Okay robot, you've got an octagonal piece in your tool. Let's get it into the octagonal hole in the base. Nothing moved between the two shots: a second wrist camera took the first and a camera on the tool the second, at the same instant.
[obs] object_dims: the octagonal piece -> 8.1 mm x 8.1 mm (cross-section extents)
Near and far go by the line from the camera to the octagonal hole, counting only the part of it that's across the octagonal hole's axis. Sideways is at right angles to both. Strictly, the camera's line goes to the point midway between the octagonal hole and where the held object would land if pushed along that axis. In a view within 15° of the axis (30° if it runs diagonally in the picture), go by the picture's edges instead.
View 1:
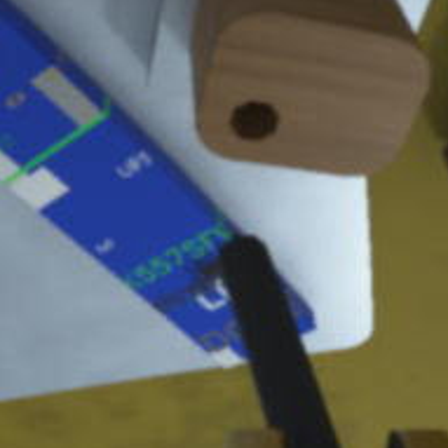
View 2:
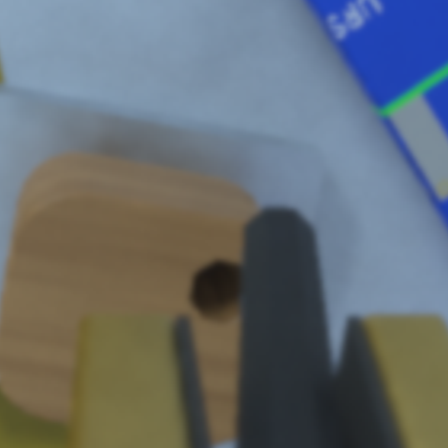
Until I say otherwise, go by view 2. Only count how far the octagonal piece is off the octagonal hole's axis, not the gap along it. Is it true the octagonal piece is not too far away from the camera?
Yes
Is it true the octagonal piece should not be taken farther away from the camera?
No
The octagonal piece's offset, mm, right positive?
8.9 mm
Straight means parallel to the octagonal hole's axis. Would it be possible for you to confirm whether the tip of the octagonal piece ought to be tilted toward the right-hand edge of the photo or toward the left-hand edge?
It ought to be tilted toward the left-hand edge.
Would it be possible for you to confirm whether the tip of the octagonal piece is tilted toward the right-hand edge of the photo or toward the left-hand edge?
It is tilted toward the right-hand edge.
